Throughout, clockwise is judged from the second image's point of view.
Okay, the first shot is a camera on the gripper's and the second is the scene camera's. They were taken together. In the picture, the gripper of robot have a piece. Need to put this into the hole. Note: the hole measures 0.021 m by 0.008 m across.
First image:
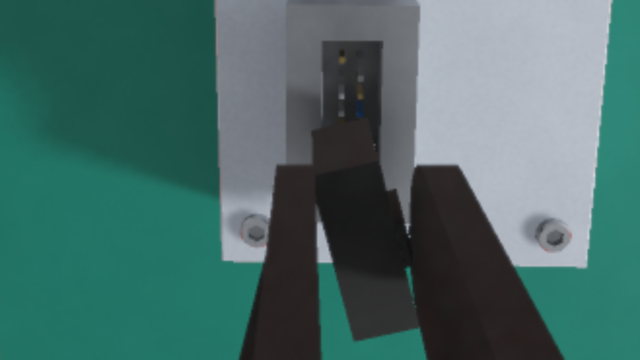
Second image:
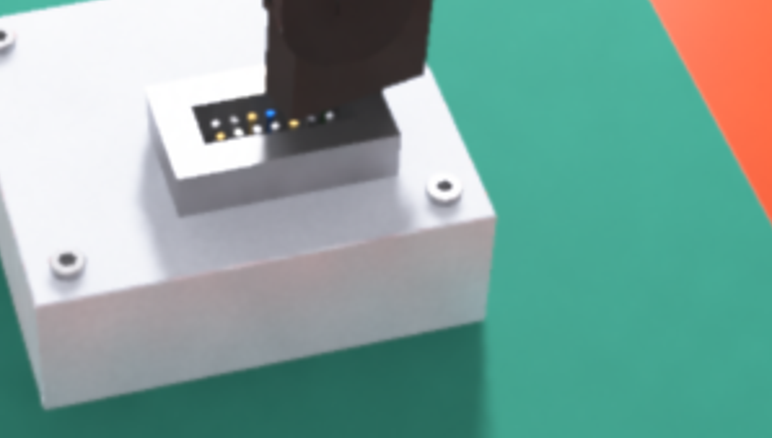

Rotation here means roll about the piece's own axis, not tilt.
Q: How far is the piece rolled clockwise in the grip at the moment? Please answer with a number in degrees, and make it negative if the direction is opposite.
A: -14.0
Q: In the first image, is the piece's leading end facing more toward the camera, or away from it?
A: away
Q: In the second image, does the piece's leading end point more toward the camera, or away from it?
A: away
